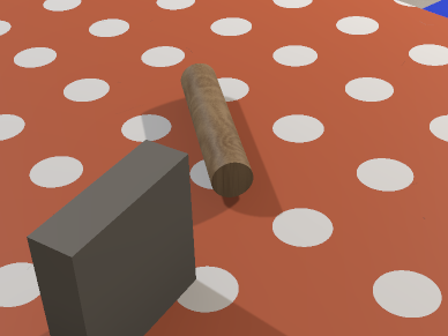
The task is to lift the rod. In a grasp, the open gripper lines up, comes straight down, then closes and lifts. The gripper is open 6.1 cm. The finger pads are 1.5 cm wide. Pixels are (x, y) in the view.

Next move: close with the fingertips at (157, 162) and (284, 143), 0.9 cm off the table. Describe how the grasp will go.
It's held firmly, and lifts cleanly.
